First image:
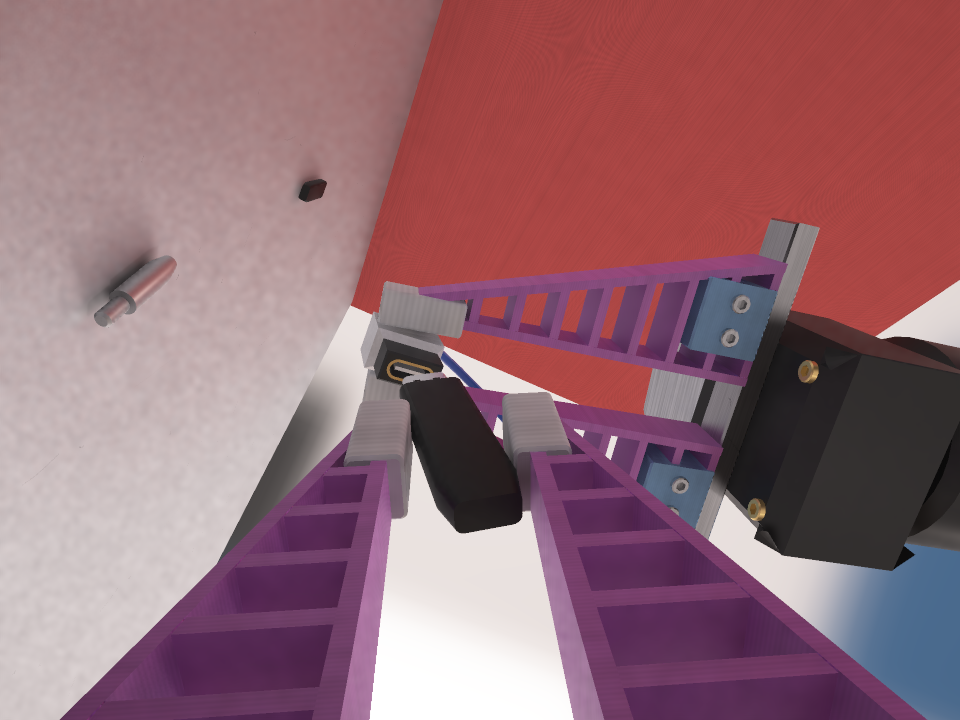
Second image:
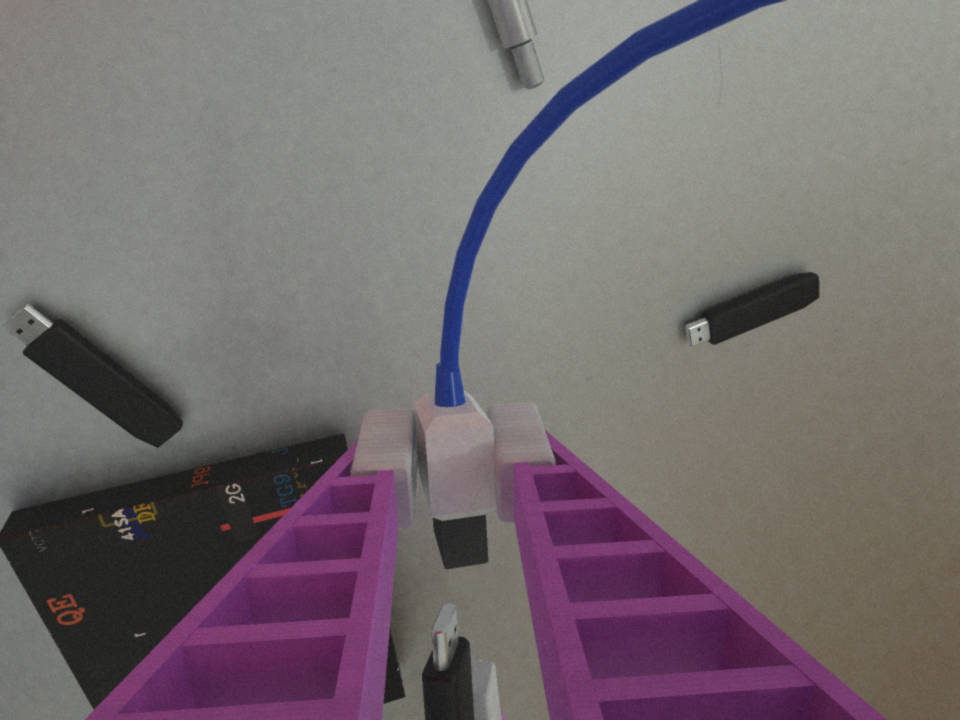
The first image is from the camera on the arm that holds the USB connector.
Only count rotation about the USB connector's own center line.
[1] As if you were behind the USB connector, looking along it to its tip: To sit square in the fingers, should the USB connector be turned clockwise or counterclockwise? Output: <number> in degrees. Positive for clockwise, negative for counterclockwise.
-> 0
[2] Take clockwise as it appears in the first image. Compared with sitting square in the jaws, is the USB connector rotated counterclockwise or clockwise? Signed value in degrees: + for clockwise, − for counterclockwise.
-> 0
